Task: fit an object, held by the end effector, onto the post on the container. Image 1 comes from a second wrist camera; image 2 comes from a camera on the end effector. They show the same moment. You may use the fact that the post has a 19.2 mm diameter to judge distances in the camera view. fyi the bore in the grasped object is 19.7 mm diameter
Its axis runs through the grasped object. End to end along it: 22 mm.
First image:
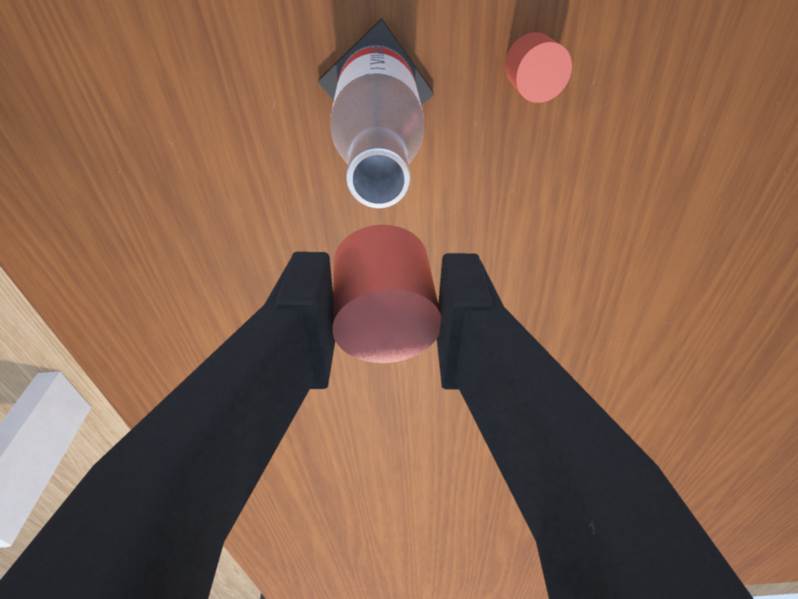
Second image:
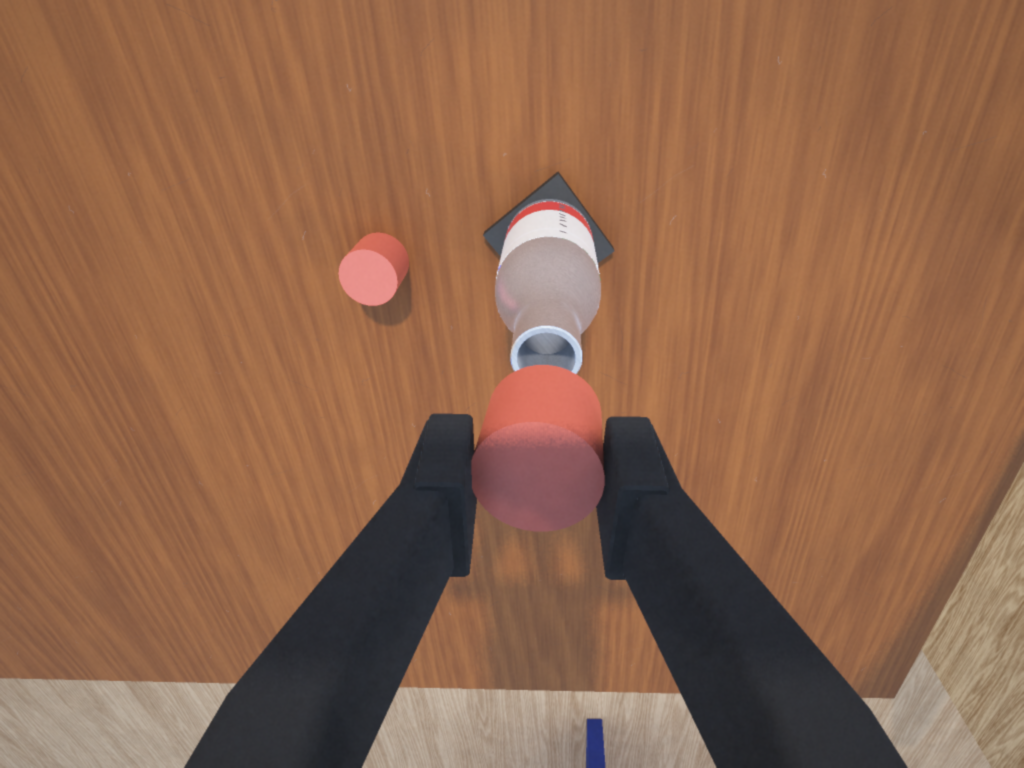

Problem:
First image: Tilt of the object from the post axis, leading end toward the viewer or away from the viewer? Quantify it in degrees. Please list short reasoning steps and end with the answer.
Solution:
Leading end at [381, 263]
20 mm back along its center line: [387, 321]
If it were straight, that would be at [382, 316]
The difference has a component of 5.1 px away from the viewer
At about 3.36 px/mm, that's 5.1 / 3.36 = 1.5 mm
Its rear end leans asin(1.5 / 20) = 4° that way, so its leading end points toward the viewer
Answer: Toward, 4°
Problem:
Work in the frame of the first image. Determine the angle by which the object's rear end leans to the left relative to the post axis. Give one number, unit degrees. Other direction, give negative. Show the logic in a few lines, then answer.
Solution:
Leading end at [381, 263]
20 mm back along its center line: [387, 321]
If it were straight, that would be at [382, 316]
The difference has a component of 4.8 px to the right
At about 4.57 px/mm, that's 4.8 / 4.57 = 1.1 mm
Its rear end leans asin(1.1 / 20) = 3° that way, so its leading end points to the left
Answer: -3
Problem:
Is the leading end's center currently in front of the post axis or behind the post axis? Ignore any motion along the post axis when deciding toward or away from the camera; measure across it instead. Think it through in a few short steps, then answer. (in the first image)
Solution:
The first image: leading end at [381, 263], post at [378, 180]
The second image: leading end at [544, 415], post at [546, 359]
Let g be the gap along the axis, d the offset away from the first image's camera, and s the offset to the right in the first image
s ≈ 0.2 mm
In the first image it looks 20.0 mm out along the axis: 0.43 g + 0.91 d = 20.0
In the second image it looks 11.8 mm out along the axis: 0.49 g - 0.87 d - 0.01 s = 11.8
Solving: g = 34.3 mm, d = 5.8 mm
Answer: Behind
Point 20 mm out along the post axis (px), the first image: [379, 213]
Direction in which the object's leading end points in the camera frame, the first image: [-0.10, -0.71, 0.70]
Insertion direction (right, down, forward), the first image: [-0.05, -0.66, 0.75]
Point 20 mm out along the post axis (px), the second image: [545, 400]
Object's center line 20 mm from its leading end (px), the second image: [537, 472]
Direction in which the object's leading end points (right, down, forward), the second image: [0.11, -0.47, 0.87]
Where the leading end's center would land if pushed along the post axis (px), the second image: [546, 339]
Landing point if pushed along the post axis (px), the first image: [379, 198]
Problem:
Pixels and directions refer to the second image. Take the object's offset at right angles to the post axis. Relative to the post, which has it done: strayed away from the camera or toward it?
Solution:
toward
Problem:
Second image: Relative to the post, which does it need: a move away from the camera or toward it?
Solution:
away
